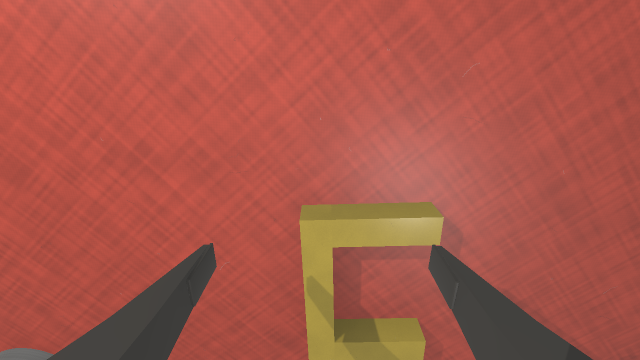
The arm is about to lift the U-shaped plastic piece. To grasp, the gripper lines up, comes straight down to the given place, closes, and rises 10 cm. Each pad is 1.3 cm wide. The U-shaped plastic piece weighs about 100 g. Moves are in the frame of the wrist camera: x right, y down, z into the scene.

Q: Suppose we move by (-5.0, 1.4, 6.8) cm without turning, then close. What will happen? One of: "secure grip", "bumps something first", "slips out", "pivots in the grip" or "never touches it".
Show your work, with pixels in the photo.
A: Open fingertips: (180, 249) and (321, 250)
Their height above the table: 0.6 cm
Way in: a finger hits the U-shaped plastic piece at (323, 255).
Answer: bumps something first

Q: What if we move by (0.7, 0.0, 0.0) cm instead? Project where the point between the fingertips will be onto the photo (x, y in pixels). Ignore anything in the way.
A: (337, 255)

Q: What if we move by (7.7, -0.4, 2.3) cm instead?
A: (460, 237)

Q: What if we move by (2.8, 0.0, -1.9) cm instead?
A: (391, 267)

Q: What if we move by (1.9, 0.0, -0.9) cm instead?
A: (366, 261)
